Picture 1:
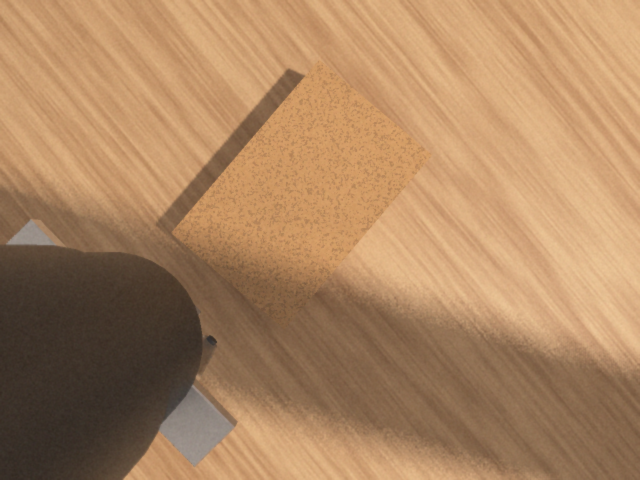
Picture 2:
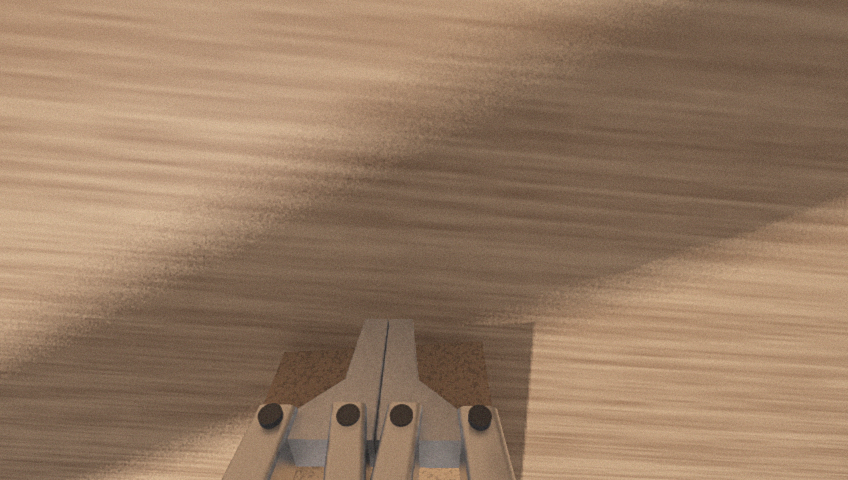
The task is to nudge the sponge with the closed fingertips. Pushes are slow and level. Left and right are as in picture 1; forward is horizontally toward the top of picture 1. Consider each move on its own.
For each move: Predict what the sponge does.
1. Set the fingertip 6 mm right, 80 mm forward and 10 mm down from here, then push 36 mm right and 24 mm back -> It slides, and turns counterclockwise by about 10° (seen from above).
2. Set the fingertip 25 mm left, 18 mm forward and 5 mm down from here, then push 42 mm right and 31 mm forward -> It slides, and turns clockwise by about 5° (seen from above).
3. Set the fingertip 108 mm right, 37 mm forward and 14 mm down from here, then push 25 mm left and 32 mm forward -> It slides, and turns counterclockwise by about 30° (seen from above).
